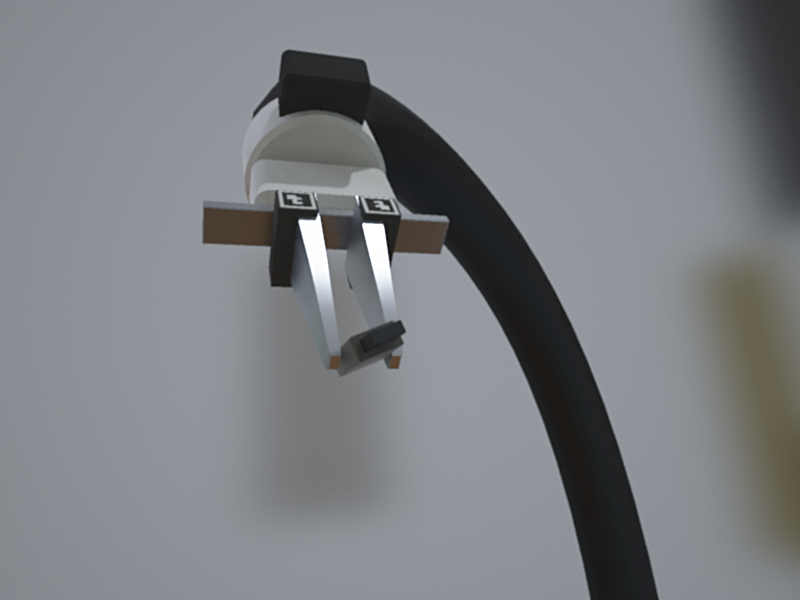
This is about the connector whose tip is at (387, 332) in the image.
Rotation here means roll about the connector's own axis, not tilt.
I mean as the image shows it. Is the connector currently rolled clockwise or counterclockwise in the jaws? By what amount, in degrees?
counterclockwise, 22°

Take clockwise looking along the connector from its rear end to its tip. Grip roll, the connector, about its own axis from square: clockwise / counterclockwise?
clockwise

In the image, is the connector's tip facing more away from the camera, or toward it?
toward
